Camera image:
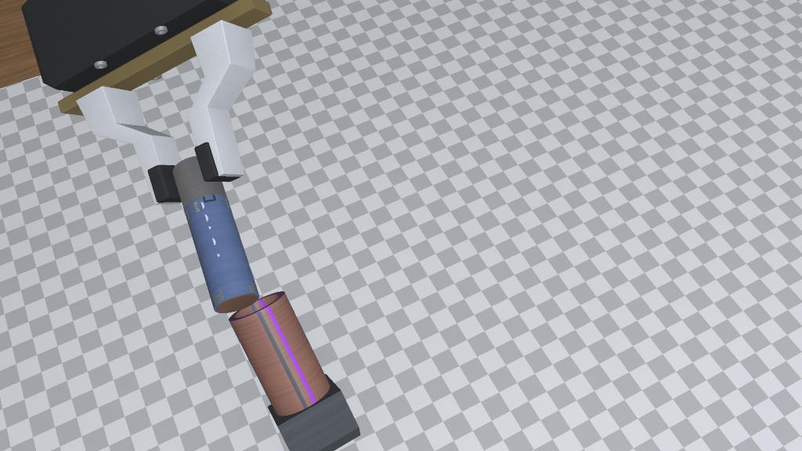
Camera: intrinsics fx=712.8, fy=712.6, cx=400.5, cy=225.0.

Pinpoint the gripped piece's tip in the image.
(237,303)
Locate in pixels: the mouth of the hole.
(256,305)
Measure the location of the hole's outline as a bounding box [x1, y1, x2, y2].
[234, 294, 279, 317]
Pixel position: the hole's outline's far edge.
(254,302)
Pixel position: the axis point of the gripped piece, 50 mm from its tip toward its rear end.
(203,196)
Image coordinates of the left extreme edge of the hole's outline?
(234,317)
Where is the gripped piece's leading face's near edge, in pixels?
(235,296)
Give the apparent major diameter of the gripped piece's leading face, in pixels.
47 px
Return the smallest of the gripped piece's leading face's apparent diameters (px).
15 px
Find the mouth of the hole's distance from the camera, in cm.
29.4 cm
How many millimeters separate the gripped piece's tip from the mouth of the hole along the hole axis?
4.4 mm
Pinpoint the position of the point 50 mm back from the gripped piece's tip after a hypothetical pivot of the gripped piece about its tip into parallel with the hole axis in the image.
(179,189)
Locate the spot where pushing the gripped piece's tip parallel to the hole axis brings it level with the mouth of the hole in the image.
(242,313)
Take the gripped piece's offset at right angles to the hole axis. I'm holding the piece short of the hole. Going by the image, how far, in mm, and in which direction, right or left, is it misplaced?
6.5 mm, left
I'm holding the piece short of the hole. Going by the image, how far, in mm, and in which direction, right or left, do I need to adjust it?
6.5 mm, right
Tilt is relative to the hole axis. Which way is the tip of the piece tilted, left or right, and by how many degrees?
Left, 8 degrees
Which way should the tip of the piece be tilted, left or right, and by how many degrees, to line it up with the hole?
Right, 8 degrees
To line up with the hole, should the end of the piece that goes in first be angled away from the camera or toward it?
away
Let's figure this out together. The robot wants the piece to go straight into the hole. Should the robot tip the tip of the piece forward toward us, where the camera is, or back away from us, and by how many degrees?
Back away from us, 29 degrees.
